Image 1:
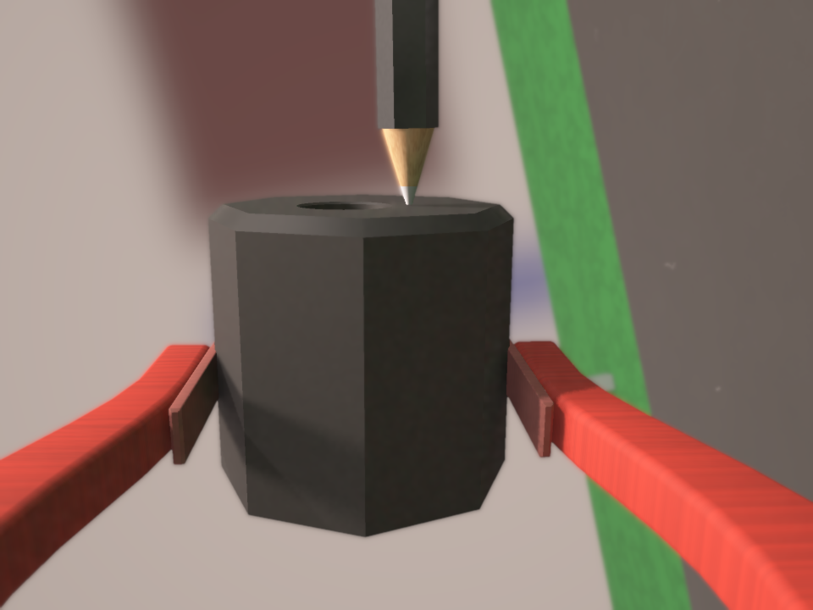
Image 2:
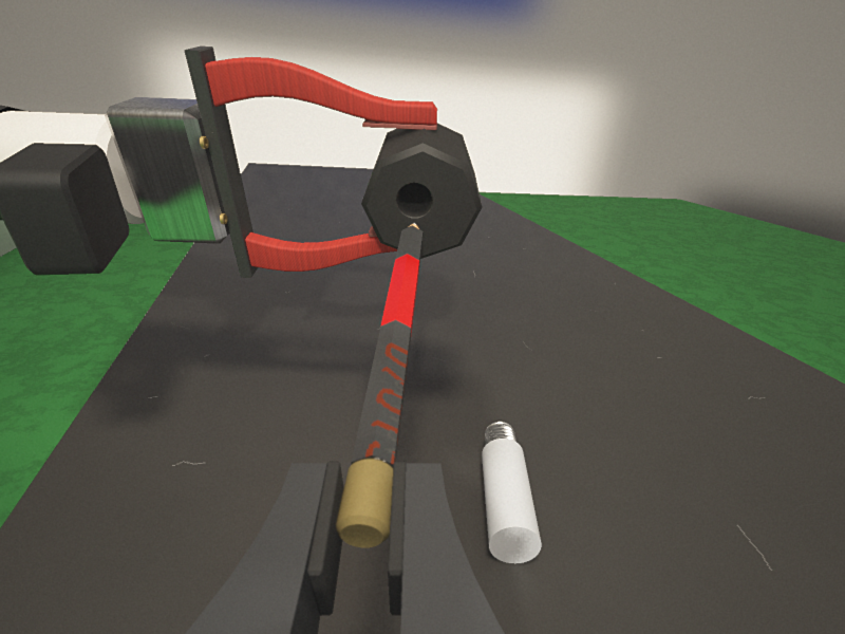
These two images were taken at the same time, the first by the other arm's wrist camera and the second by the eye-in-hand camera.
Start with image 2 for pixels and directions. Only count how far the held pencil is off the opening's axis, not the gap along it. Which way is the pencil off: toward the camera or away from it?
Away from the camera, 10.1 mm.
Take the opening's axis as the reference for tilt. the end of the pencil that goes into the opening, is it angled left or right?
right
